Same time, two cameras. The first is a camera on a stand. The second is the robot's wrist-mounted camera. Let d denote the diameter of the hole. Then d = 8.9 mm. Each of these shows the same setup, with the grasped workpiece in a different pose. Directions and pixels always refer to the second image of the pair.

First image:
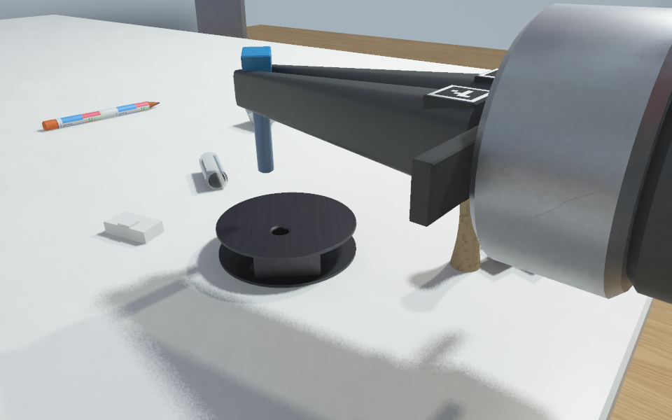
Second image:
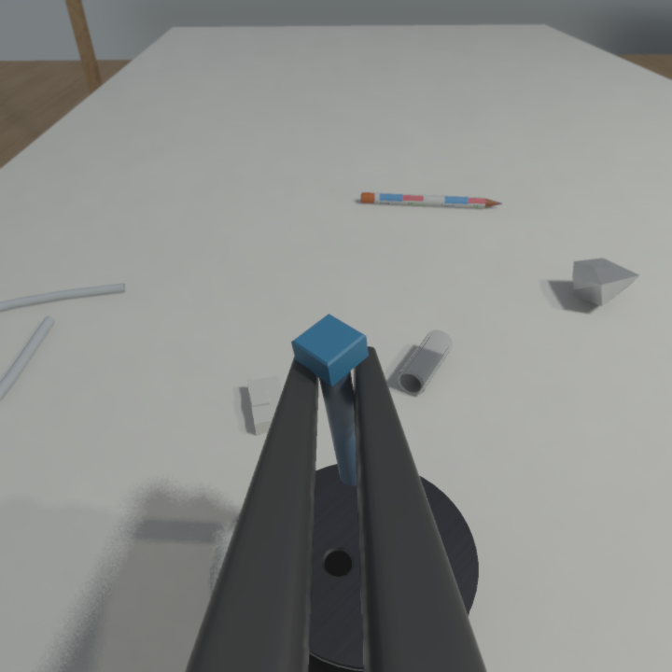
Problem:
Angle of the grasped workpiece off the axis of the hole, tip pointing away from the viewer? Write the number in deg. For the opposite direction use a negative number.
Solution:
+7
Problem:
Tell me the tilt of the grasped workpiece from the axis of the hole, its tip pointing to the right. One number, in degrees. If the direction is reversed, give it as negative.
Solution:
+7
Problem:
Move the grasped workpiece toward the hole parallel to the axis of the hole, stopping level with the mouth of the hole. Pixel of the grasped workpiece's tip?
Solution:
(351, 527)

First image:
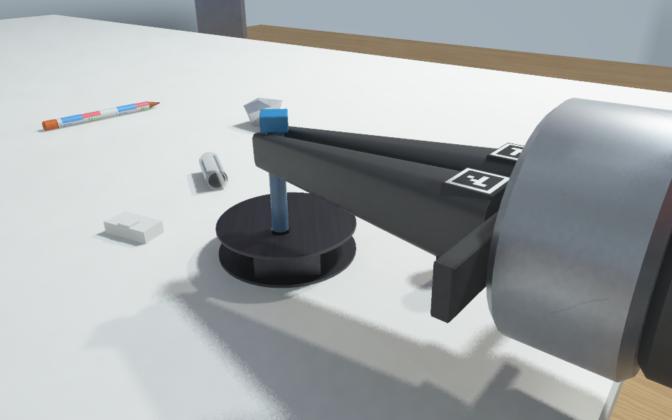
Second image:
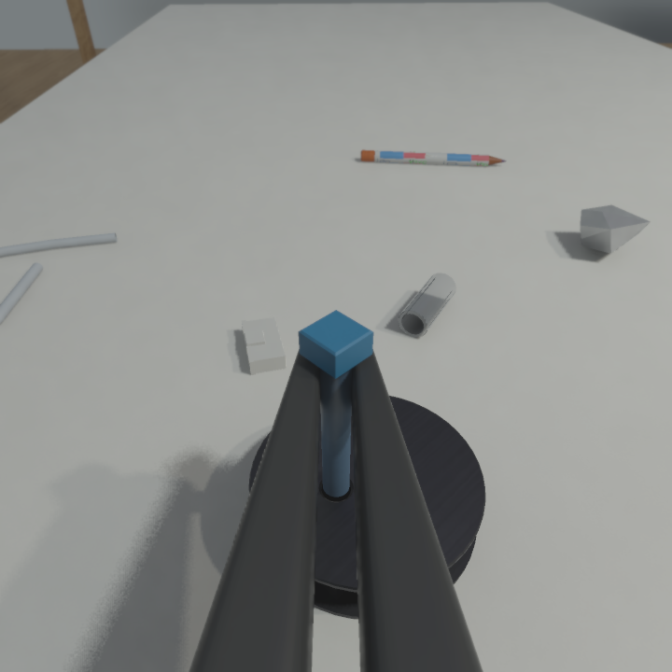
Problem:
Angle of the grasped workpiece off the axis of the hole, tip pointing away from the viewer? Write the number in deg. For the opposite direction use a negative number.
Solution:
0
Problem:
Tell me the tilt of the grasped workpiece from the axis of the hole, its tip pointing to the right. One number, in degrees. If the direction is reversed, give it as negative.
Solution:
0
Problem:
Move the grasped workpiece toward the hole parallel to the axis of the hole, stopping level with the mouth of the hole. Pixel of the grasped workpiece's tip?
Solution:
(336, 488)
